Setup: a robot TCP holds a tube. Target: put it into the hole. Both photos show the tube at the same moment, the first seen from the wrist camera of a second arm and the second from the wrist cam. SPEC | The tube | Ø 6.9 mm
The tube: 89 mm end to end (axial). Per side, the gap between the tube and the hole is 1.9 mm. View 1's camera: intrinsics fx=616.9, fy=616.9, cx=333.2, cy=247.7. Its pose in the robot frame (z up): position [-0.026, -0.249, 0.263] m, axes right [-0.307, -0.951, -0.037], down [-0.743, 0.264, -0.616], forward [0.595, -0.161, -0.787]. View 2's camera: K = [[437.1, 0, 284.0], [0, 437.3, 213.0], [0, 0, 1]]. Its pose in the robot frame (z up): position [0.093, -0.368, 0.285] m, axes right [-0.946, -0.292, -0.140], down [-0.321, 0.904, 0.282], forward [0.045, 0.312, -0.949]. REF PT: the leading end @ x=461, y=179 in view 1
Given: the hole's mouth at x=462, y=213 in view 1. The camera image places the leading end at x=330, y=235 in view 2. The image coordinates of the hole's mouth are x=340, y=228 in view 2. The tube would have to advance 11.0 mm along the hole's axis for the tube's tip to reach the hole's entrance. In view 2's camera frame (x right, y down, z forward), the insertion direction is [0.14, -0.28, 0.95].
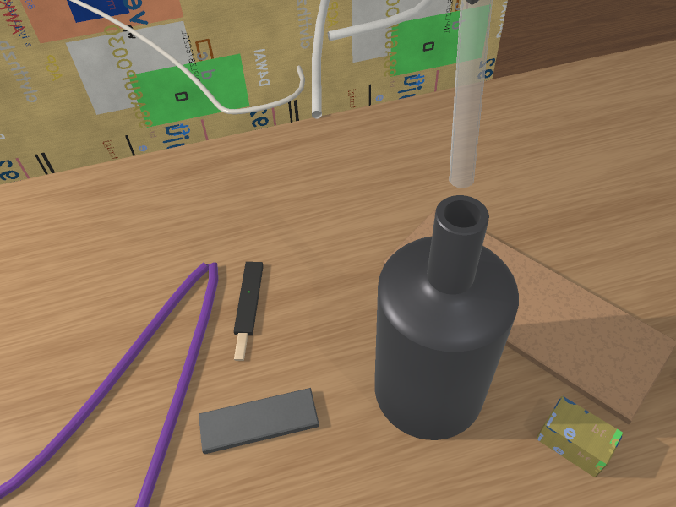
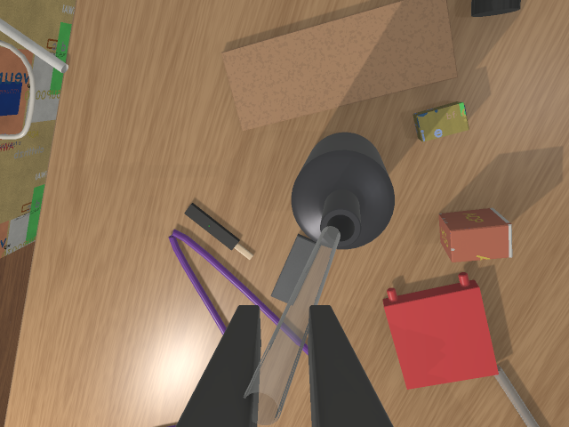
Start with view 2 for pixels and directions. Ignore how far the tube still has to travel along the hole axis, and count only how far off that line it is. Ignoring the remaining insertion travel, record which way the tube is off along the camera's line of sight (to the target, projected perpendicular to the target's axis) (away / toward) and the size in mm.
Toward, 0.7 mm
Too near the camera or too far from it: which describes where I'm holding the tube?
Too near the camera.
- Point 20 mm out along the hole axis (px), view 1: x=471, y=164
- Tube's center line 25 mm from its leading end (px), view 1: x=467, y=105
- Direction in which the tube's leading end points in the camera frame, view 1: [0.09, 0.67, 0.74]
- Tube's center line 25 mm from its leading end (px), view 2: x=319, y=261
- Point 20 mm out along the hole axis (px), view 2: x=339, y=246
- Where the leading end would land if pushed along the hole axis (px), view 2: x=331, y=225
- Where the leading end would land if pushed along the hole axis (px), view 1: x=456, y=205
